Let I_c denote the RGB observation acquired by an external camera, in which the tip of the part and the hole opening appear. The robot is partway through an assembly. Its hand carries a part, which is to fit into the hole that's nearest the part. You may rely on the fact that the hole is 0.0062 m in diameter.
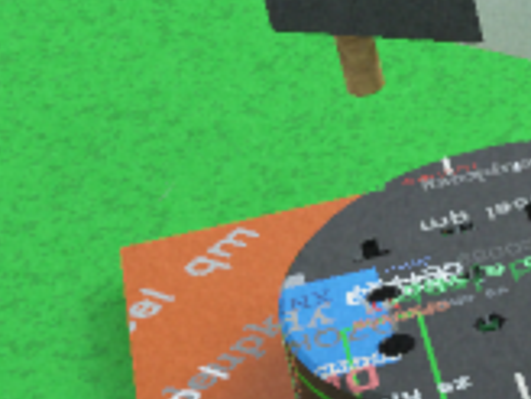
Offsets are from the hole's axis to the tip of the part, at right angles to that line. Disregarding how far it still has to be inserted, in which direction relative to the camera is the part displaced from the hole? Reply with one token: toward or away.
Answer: away

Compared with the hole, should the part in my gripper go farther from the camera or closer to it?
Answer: It should go closer to the camera.

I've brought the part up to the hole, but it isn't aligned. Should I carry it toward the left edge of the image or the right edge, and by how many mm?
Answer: The left edge, 2.5 mm
